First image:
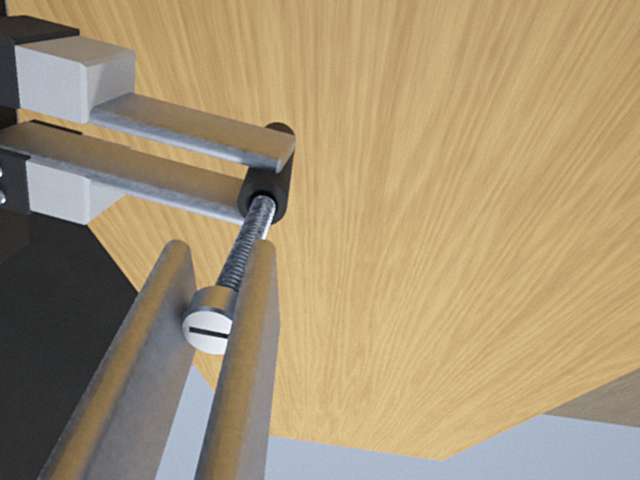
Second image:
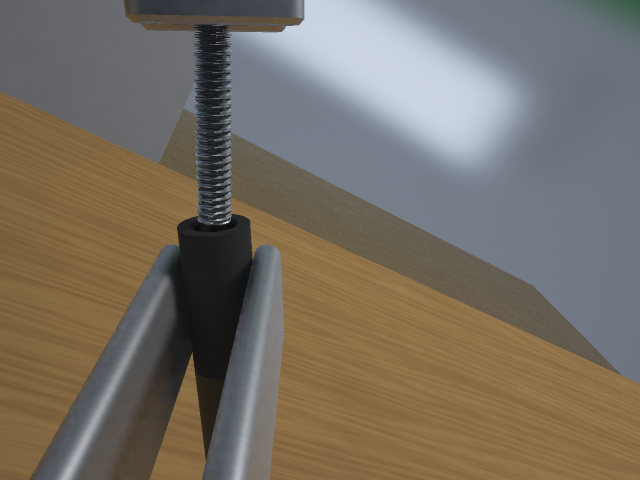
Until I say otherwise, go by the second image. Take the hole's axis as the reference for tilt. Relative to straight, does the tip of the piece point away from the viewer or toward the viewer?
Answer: away

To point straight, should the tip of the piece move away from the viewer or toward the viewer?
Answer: toward

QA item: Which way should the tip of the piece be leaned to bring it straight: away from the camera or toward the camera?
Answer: The tip should be leaned 6° toward the camera.

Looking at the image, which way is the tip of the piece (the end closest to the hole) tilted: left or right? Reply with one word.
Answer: left
